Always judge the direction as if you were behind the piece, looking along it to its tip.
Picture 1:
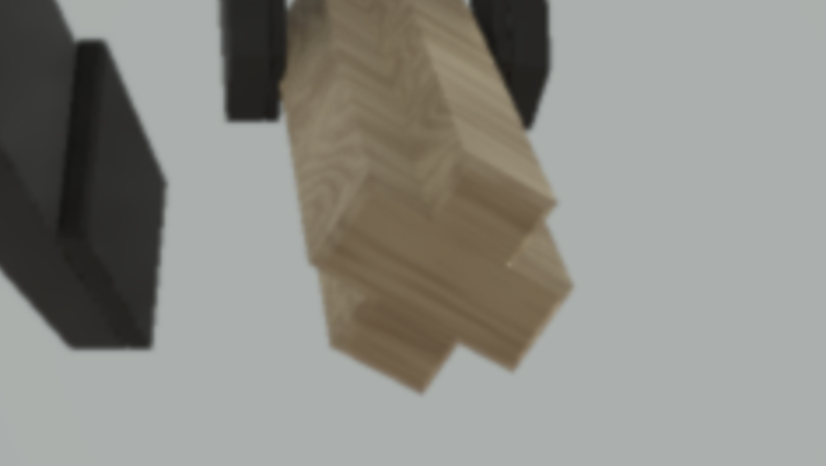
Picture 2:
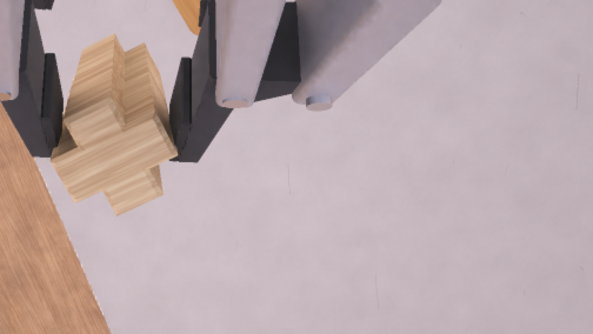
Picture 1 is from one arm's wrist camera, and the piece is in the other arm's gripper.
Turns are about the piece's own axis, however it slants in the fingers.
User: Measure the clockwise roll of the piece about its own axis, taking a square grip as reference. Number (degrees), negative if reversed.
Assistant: -29.0

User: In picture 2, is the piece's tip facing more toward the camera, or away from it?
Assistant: Away
